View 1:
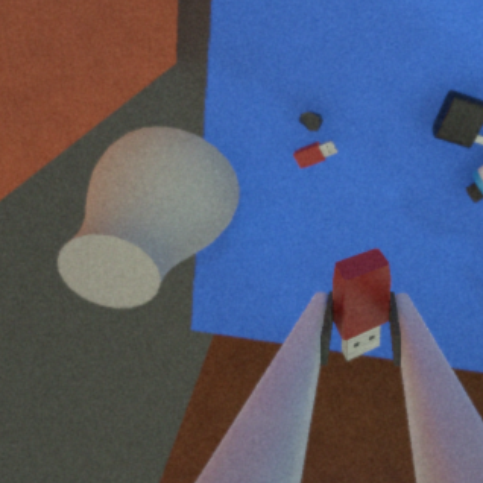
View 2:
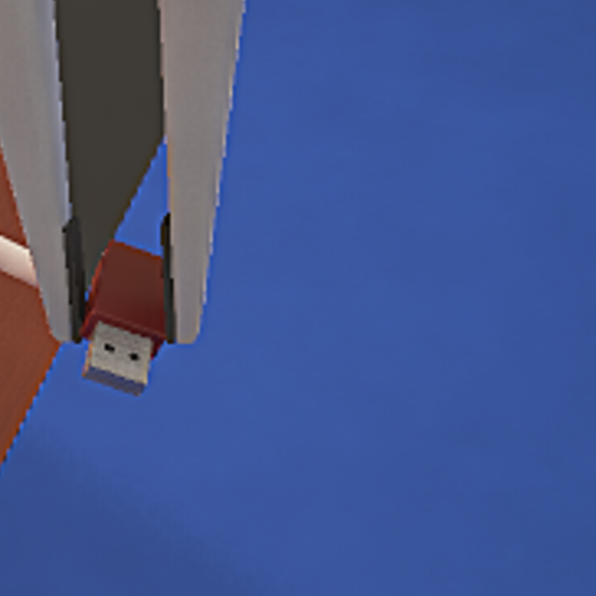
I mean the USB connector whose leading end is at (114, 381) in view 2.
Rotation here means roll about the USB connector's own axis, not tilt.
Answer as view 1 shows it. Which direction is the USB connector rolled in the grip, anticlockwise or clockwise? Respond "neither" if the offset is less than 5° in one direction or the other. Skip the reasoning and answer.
Anticlockwise
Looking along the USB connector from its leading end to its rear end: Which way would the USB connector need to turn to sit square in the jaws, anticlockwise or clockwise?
Anticlockwise
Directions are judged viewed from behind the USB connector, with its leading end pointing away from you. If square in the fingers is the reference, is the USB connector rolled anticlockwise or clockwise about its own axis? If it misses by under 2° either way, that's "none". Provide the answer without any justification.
Anticlockwise
